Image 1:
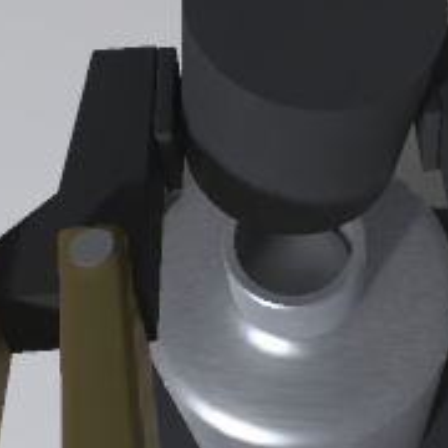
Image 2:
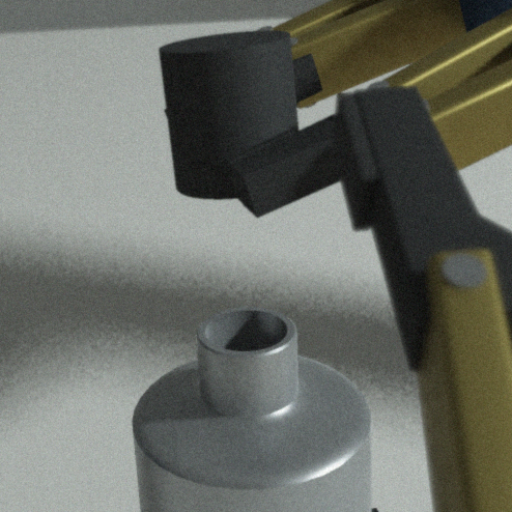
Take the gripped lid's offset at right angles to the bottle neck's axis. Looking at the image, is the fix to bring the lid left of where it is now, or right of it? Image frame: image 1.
The fix is to bring it left.
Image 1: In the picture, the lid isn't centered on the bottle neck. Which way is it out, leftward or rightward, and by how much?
Rightward, 1 mm
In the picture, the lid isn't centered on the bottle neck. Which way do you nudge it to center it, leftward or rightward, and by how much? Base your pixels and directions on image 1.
Leftward, 1 mm
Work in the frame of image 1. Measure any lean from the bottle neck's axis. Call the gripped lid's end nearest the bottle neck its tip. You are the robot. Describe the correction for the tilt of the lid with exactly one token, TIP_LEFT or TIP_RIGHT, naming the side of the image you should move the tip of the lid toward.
TIP_RIGHT
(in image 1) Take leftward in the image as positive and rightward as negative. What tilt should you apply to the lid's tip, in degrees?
-7°
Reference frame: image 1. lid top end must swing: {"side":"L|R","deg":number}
{"side":"L","deg":7}
